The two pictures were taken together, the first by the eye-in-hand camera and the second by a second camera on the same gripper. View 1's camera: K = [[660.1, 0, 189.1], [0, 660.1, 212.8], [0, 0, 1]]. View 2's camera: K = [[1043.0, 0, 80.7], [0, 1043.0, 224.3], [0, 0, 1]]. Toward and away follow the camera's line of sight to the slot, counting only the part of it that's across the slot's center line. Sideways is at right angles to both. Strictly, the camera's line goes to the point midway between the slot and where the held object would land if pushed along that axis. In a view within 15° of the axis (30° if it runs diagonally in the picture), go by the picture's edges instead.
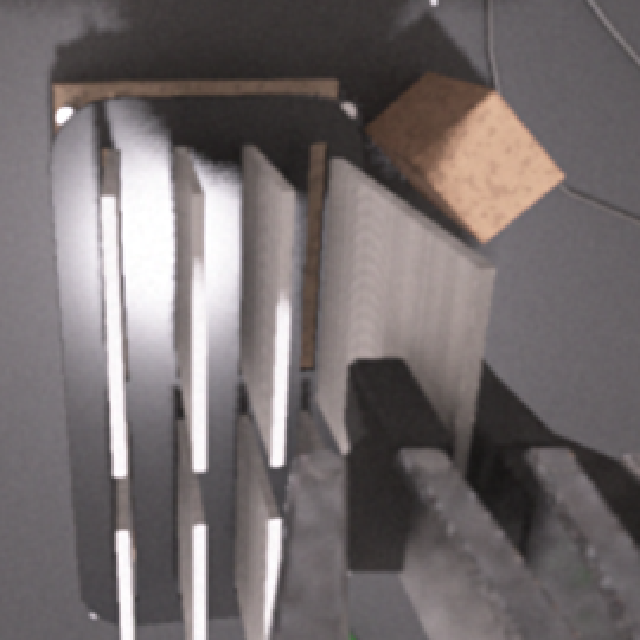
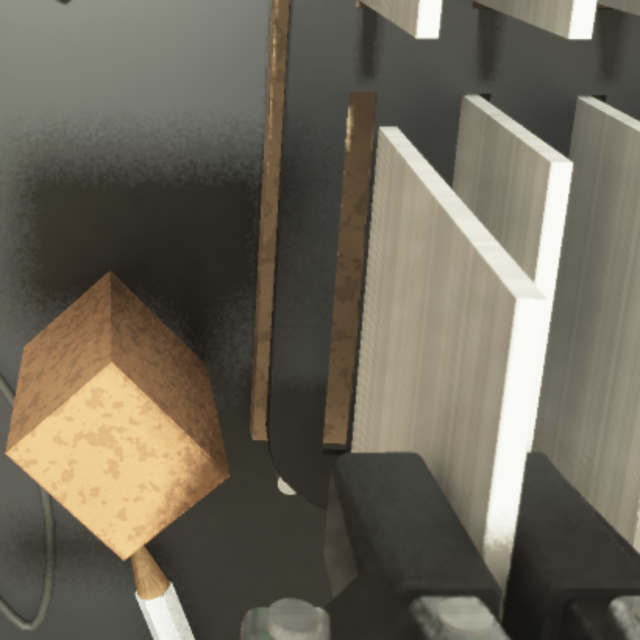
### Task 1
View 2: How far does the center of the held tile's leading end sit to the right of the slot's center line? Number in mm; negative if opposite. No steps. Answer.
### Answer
0.5
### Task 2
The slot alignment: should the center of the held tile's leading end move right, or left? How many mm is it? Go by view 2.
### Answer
left, 0.5 mm
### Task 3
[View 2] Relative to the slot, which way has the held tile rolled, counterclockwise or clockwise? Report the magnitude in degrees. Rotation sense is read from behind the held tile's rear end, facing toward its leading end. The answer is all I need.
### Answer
0°
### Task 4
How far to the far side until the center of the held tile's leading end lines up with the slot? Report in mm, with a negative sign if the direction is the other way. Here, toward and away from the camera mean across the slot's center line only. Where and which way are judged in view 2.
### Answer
-1.4
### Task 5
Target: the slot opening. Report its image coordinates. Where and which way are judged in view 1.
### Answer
[313, 264]
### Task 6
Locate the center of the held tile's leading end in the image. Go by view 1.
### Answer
[328, 286]
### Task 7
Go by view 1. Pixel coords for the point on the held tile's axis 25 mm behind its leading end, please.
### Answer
[360, 330]
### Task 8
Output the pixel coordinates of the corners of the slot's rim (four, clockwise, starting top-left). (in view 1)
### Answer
[311, 144], [328, 143], [314, 371], [299, 371]
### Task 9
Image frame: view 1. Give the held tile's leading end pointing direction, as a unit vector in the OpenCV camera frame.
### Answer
[-0.09, -0.30, 0.95]
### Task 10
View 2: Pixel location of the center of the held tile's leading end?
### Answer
[370, 329]
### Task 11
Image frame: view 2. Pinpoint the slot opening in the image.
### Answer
[348, 284]
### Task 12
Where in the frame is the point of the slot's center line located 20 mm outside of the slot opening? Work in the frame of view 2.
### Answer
[366, 328]
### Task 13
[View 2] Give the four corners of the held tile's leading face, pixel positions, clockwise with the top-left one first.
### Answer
[378, 128], [396, 128], [362, 508], [346, 507]
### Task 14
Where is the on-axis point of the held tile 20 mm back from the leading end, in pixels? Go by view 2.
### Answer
[392, 384]
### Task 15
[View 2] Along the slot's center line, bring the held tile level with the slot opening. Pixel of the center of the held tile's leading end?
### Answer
[353, 289]
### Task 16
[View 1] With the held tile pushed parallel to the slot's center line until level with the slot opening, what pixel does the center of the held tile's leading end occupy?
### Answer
[309, 260]
